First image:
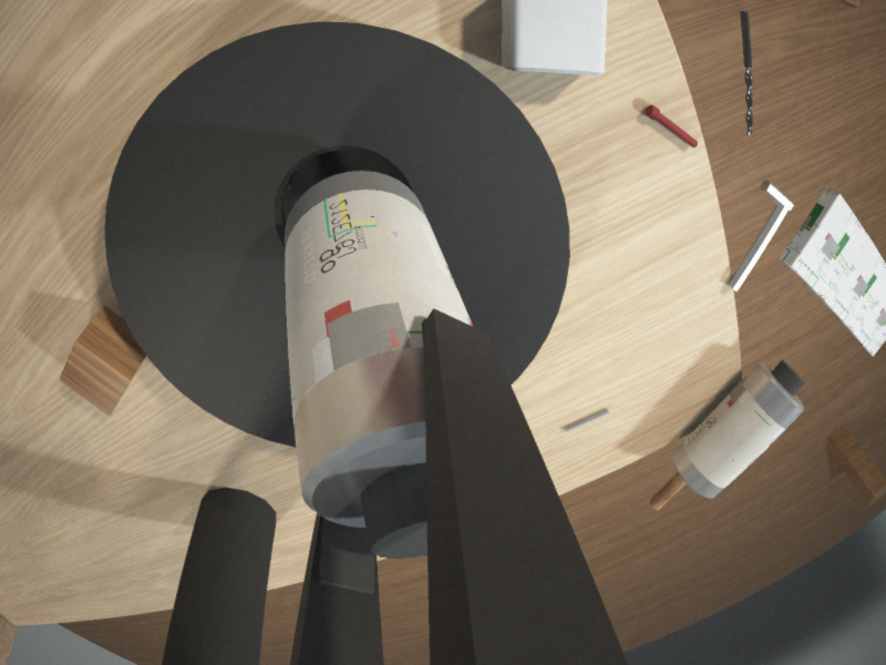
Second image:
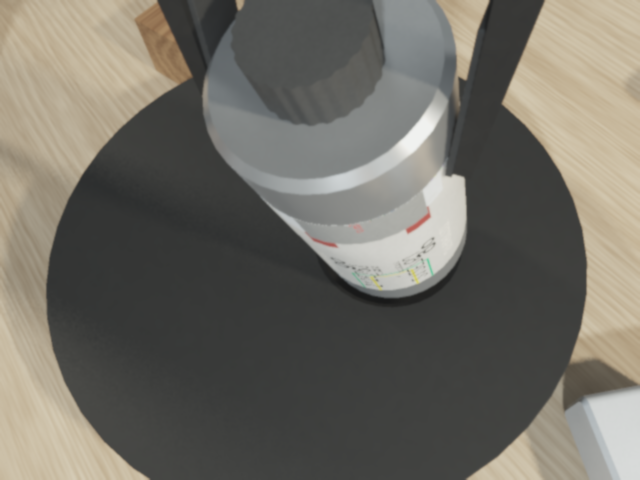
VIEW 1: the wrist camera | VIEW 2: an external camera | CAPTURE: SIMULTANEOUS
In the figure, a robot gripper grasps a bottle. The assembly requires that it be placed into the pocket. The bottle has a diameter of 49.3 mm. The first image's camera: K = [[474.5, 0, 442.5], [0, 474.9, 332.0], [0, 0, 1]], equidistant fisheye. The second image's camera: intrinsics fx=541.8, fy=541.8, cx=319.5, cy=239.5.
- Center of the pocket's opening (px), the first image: (344, 216)
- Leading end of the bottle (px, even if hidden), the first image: (355, 230)
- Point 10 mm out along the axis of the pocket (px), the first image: (342, 226)
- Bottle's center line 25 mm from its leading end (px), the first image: (364, 276)
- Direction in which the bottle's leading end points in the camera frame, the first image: [-0.26, -0.72, 0.64]
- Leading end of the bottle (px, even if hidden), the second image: (393, 229)
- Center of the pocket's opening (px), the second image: (387, 239)
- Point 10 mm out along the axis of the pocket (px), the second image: (388, 225)
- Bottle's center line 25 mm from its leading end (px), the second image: (381, 203)
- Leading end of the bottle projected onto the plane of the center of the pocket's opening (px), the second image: (391, 251)
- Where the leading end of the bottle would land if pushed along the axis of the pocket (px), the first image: (358, 215)

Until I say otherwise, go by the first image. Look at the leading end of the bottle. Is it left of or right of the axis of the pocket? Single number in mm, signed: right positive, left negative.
5.0

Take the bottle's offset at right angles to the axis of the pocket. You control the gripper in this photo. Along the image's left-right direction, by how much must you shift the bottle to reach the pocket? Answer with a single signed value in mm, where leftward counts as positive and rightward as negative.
+5.0 mm

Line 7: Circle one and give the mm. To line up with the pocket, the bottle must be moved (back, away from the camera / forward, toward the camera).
Back, away from the camera, 1.8 mm

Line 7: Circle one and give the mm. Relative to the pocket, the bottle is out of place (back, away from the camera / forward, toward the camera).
Forward, toward the camera, 1.8 mm

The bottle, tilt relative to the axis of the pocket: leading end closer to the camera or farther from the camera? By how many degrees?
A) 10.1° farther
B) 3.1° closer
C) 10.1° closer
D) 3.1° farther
C

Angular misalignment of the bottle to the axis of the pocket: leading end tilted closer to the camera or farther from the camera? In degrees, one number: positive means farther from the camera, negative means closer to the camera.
-10.1

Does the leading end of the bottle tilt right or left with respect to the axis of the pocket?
Left

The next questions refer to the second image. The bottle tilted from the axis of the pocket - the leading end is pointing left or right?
Right

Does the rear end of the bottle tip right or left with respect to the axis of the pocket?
Left
